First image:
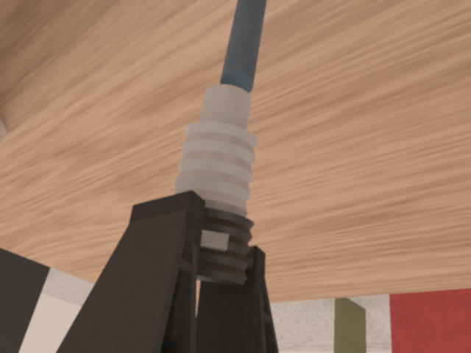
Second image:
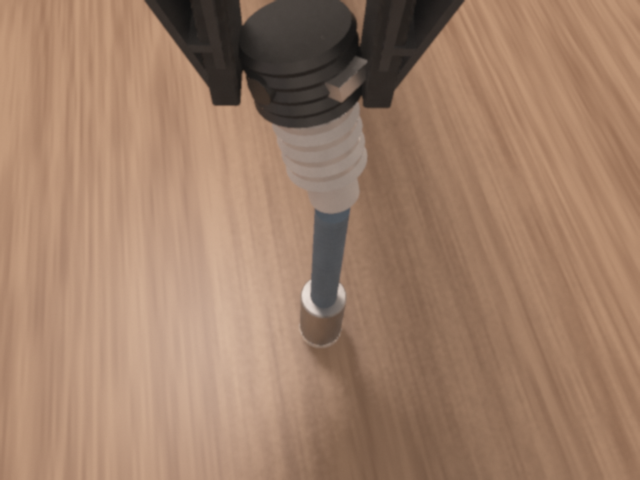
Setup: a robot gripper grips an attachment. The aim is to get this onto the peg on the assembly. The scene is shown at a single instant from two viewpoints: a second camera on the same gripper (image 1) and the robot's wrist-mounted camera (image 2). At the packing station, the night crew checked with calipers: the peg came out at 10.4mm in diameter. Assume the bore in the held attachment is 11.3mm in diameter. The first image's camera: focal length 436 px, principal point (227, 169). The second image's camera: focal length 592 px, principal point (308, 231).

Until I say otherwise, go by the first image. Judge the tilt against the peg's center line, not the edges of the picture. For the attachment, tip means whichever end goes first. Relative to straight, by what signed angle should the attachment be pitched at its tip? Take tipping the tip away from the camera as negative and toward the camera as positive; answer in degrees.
-14°
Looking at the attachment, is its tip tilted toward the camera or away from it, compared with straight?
toward
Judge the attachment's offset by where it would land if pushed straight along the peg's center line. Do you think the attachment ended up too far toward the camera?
No
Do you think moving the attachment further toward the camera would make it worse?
No
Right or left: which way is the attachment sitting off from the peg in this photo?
left
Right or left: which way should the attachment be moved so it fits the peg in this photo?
right
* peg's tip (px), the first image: (236, 84)
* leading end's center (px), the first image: (228, 95)
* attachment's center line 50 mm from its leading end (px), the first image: (200, 258)
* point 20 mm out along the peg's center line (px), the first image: (226, 136)
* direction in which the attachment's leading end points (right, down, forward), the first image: [0.15, -0.94, 0.29]
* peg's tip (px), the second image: (332, 208)
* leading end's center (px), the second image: (334, 194)
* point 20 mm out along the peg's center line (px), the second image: (336, 167)
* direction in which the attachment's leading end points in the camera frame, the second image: [0.19, 0.60, 0.78]
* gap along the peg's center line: 4.1 mm
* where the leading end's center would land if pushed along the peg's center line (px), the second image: (333, 201)
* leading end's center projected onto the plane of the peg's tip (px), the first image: (230, 85)
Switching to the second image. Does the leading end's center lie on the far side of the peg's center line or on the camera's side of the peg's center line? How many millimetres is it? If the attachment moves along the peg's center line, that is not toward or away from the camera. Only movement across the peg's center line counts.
far side, 2.1 mm
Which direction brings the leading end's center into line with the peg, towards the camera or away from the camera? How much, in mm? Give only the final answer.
towards, 2.1 mm
